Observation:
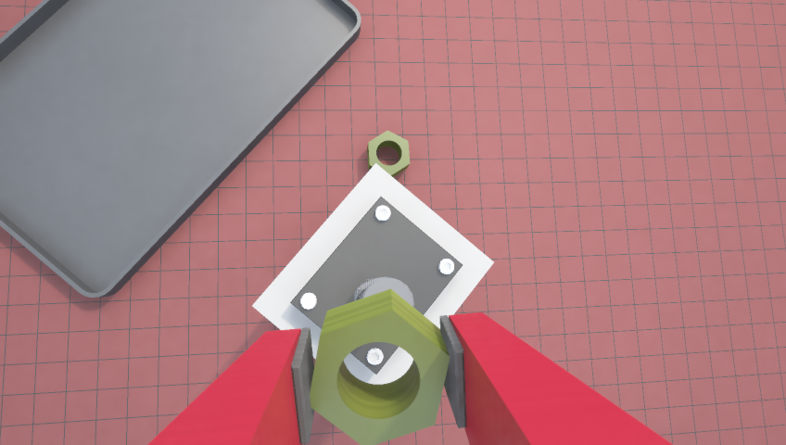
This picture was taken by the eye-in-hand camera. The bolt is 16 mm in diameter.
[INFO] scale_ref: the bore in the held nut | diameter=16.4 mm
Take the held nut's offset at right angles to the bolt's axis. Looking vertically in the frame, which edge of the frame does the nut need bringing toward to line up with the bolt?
The top edge
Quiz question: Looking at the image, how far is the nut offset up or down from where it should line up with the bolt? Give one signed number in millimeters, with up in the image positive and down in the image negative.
-9.0 mm
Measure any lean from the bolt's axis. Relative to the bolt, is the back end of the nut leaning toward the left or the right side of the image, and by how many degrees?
Toward the left side, 4.2 degrees
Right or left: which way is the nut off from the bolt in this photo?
It's off to the left.
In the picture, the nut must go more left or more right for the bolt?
More right
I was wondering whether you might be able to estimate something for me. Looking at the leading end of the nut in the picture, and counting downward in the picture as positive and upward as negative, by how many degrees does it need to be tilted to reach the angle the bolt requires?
+17.3°
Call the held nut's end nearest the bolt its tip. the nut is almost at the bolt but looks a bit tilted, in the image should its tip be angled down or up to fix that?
its tip should be angled down.
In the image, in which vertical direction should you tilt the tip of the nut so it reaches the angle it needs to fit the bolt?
Down
